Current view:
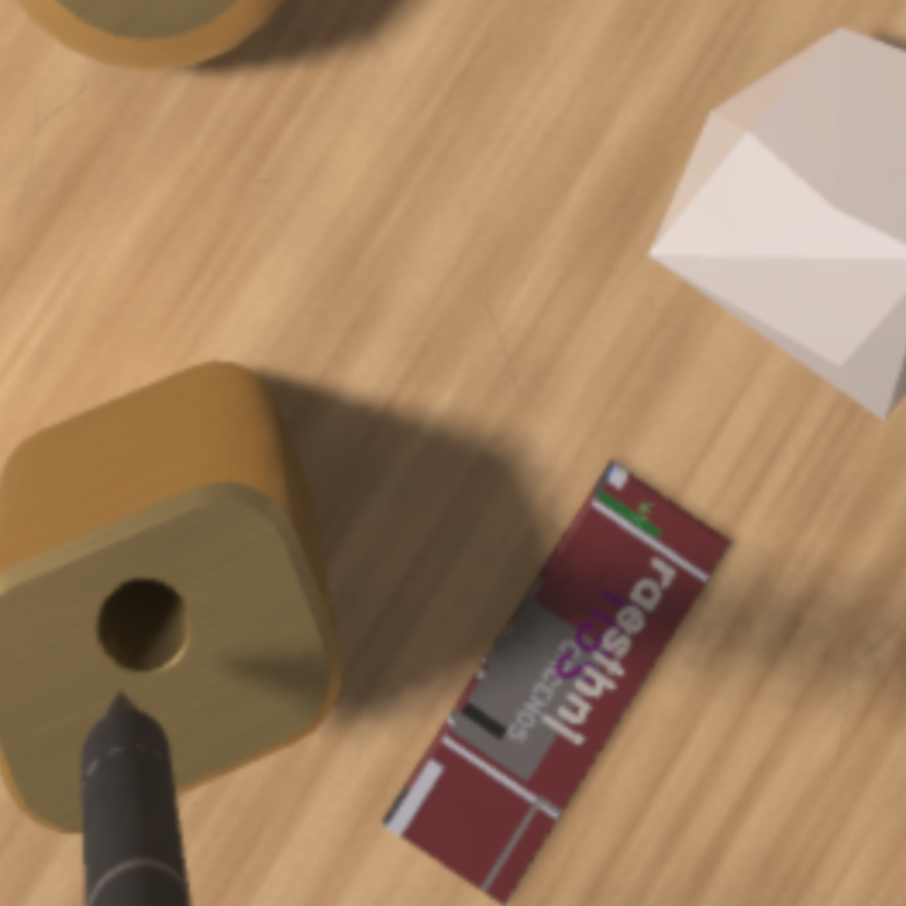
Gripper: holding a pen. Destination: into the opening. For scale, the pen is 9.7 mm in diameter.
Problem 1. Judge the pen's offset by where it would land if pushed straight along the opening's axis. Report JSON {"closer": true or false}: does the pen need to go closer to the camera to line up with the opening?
{"closer": true}

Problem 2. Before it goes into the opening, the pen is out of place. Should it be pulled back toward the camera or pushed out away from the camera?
Pulled back

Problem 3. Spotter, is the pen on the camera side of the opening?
No

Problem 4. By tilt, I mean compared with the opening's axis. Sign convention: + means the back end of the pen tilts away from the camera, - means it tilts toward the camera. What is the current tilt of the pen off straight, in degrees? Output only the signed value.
-6

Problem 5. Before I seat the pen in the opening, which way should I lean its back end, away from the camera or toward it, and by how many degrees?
Away from the camera, by 6 degrees.

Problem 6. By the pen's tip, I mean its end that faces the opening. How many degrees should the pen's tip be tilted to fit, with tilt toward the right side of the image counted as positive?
4°

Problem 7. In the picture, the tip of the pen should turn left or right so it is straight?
right

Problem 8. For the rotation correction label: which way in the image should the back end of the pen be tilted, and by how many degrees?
Left, 4°

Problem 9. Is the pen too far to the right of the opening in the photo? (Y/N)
N

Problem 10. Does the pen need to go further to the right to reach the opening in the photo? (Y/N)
Y
